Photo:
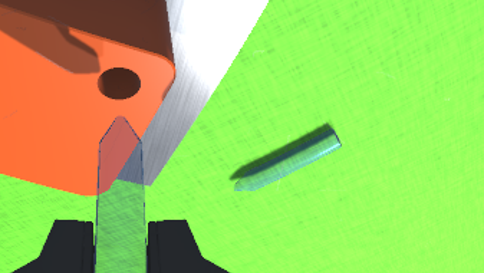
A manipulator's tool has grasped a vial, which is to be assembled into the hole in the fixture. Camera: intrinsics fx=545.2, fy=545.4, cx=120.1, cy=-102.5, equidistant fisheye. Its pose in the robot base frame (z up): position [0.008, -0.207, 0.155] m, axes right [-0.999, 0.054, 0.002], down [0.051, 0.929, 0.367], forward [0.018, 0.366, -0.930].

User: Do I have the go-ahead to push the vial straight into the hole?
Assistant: Yes. It's lined up and straight, so push it straight in.

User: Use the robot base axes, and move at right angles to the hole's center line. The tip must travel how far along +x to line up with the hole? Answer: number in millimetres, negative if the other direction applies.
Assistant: 0

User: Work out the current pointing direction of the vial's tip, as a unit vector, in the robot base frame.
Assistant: [0.00, 0.00, -1.00]
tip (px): (120, 119)
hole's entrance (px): (119, 84)
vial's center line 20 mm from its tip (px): (120, 187)
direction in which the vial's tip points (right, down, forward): [0.00, -0.36, 0.93]
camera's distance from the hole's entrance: 13.6 cm
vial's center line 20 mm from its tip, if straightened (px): (120, 187)
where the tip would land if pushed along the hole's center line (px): (120, 84)
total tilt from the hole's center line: 0°
